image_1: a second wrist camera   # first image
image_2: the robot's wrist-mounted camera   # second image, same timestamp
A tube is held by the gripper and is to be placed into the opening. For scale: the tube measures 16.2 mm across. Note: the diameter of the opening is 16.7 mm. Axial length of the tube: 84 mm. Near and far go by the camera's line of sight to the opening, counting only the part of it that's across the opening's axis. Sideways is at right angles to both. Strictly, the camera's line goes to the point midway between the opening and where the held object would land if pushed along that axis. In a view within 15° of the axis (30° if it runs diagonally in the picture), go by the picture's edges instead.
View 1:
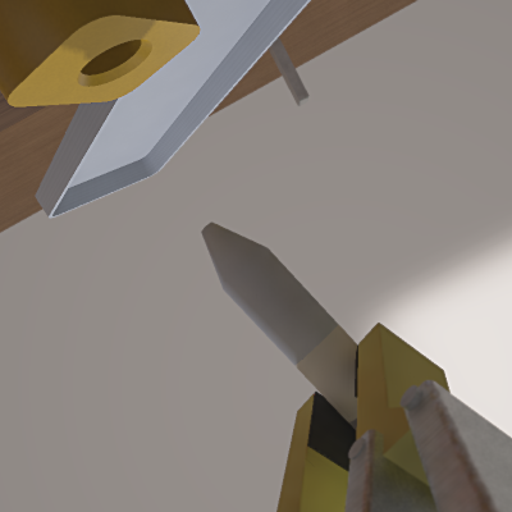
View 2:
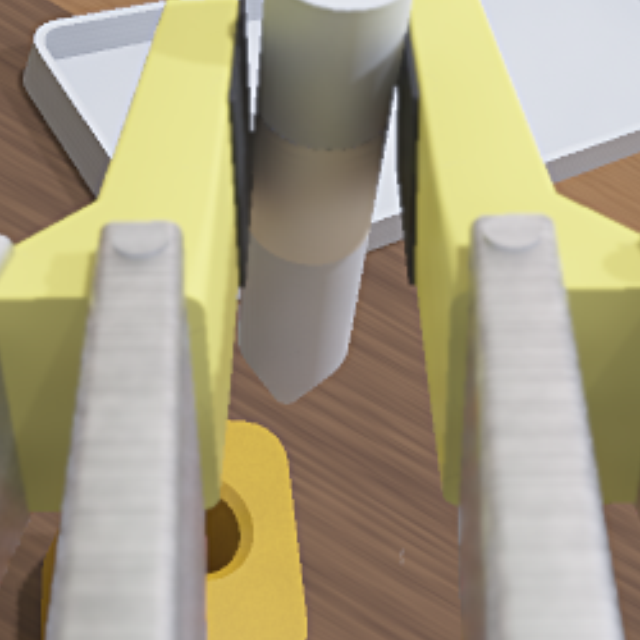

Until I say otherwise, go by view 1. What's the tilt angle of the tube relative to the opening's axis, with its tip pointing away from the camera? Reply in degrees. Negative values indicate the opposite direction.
8
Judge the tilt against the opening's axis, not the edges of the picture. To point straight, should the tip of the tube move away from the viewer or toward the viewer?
toward
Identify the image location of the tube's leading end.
(206, 227)
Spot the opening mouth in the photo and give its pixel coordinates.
(115, 63)
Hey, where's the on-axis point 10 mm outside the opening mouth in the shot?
(137, 102)
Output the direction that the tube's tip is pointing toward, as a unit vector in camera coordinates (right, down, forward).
[-0.68, -0.73, -0.10]
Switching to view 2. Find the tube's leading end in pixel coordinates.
(286, 392)
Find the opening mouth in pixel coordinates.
(198, 524)
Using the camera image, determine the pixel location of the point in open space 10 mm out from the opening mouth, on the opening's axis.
(215, 497)
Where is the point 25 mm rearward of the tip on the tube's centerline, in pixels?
(298, 293)
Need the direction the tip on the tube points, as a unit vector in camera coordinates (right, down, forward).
[-0.08, 0.70, 0.71]
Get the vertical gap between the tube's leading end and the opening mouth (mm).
43.9
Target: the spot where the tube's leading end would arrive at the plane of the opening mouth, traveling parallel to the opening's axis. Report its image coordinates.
(202, 527)
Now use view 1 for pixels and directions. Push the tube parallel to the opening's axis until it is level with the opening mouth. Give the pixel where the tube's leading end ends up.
(112, 65)
